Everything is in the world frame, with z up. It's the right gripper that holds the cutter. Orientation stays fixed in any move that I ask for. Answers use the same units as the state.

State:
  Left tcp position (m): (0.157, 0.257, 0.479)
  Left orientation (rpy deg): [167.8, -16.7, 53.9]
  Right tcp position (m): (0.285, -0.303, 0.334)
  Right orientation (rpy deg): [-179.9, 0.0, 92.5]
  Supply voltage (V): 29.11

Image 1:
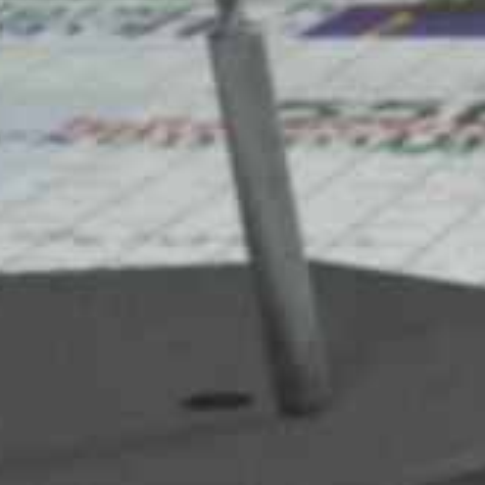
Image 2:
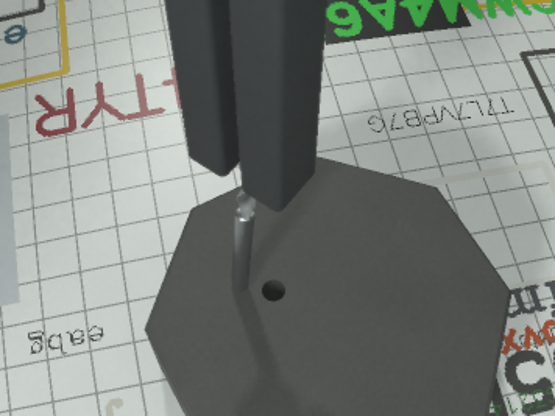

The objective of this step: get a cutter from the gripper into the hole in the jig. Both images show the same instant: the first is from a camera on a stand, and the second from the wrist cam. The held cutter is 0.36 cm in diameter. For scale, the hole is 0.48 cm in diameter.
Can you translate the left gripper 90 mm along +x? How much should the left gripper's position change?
(0.090, 0.000, 0.000)
